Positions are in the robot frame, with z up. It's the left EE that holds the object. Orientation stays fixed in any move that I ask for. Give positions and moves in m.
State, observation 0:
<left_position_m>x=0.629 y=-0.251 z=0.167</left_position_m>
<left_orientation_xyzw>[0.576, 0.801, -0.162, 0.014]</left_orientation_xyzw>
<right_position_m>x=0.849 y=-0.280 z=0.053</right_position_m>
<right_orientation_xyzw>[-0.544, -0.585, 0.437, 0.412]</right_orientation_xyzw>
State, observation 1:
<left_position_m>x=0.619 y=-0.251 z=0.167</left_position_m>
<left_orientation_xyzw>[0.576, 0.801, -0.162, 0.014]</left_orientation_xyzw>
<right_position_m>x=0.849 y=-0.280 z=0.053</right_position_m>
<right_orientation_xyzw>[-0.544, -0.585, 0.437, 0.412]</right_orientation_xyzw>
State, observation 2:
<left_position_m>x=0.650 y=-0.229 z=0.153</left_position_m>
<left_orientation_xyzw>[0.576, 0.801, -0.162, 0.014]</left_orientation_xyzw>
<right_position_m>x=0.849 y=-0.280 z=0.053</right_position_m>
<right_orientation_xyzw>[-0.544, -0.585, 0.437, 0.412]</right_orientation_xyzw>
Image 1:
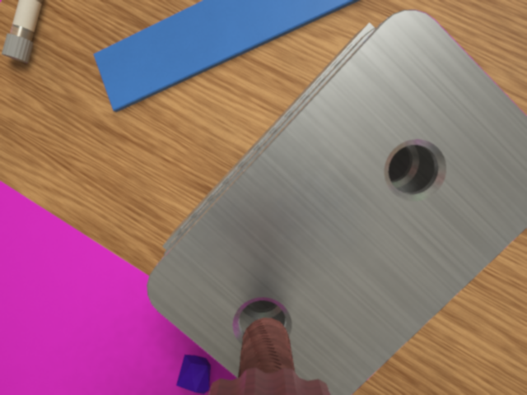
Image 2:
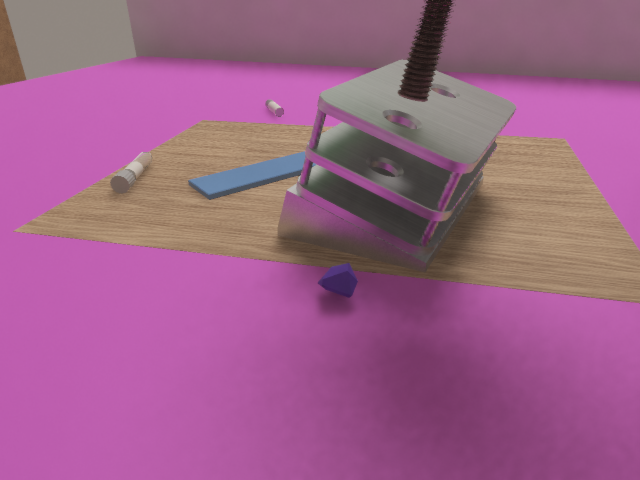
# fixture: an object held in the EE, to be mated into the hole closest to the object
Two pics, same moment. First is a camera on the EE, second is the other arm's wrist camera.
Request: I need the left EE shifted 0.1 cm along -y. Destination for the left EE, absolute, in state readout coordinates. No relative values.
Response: x=0.650 y=-0.230 z=0.153
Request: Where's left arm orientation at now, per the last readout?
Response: [0.576, 0.801, -0.162, 0.014]
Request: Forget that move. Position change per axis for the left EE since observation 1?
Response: x=0.031 y=0.022 z=-0.014
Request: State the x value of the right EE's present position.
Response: 0.849
